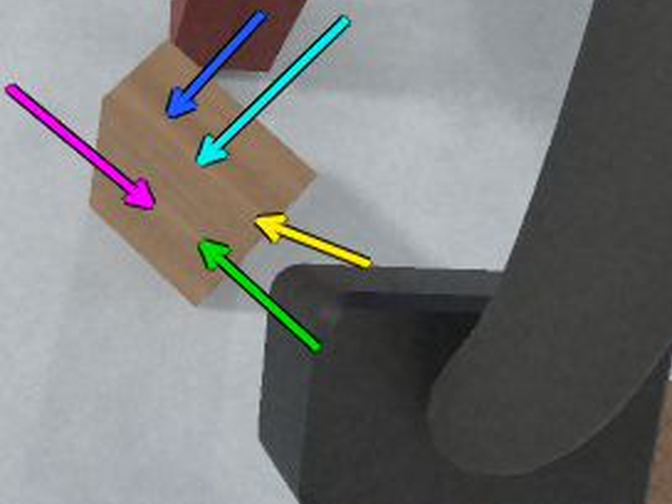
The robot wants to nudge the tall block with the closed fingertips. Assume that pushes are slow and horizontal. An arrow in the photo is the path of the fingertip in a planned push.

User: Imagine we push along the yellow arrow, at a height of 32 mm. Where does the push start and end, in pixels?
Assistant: From [367, 263] to [260, 221]

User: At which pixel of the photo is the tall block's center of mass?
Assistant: [183, 192]

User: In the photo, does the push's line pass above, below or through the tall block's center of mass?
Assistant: Through it

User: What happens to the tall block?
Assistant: It slides along with almost no turn.
